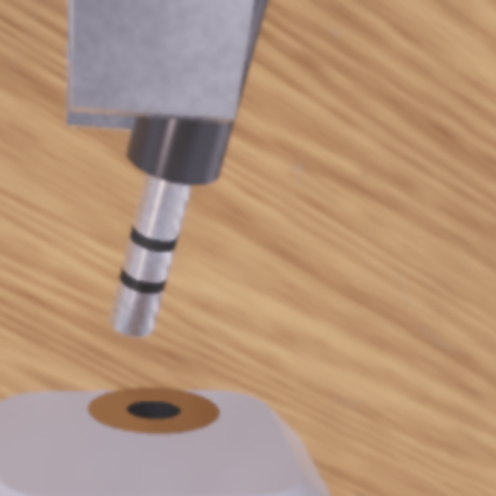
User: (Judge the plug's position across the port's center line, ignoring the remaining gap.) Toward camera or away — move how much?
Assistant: 8.7 mm toward the camera.
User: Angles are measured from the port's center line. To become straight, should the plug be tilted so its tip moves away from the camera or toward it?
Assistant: It should be tilted so its tip moves toward the camera.
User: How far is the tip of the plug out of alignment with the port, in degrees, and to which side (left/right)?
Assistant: 11 degrees, left
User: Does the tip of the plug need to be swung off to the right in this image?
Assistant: Yes.
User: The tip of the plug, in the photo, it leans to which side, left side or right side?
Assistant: left
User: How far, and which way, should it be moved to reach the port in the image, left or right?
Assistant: 2.0 mm right
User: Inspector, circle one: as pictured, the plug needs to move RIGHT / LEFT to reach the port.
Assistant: Right
